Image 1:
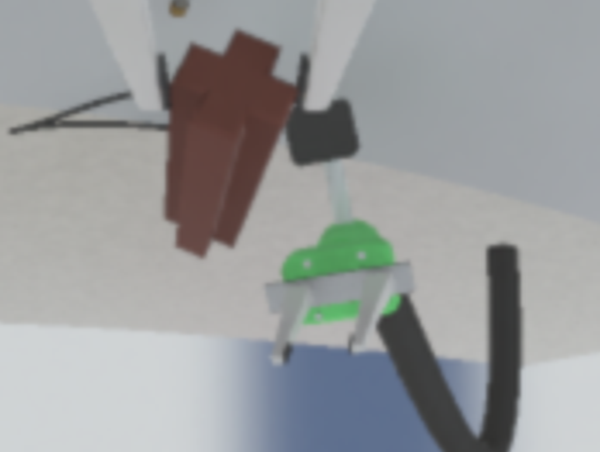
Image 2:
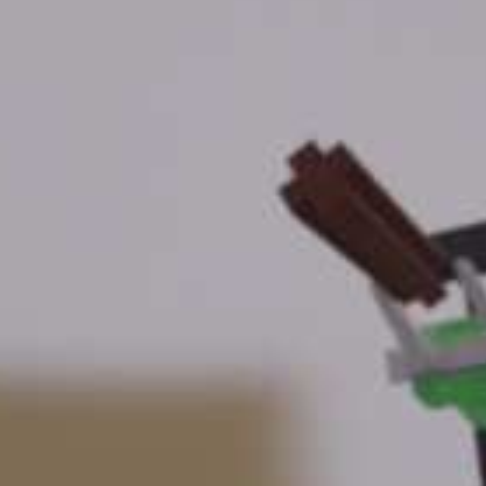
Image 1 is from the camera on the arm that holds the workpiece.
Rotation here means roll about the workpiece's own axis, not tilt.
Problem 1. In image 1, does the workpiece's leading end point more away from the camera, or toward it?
away
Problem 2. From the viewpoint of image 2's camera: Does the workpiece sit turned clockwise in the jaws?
no
